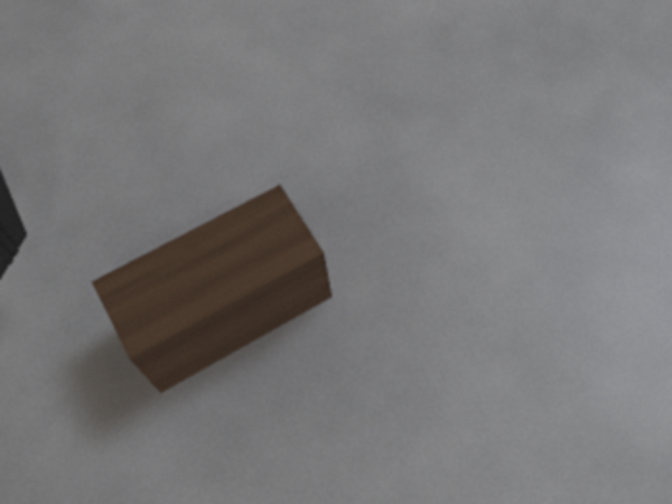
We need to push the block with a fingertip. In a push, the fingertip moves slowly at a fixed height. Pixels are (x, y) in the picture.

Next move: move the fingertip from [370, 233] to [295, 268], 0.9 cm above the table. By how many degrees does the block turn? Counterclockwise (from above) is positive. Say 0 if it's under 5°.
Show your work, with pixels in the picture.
In the picture, it goes mostly left.
The center of mass is at [219, 289]. Projected to the push's height, it's at [223, 297].
The push's line passes through the center of mass.
Pushing left, through the center of mass, slides it with almost no turn.
Answer: 0
